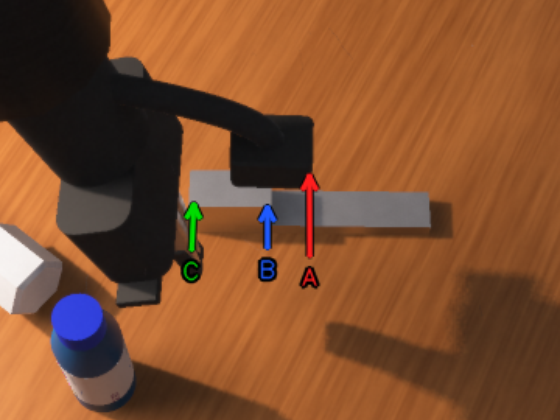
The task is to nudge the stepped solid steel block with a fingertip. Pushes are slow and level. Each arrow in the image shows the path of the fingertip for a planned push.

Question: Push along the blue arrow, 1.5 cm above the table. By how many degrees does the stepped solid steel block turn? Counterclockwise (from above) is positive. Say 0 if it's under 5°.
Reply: -12
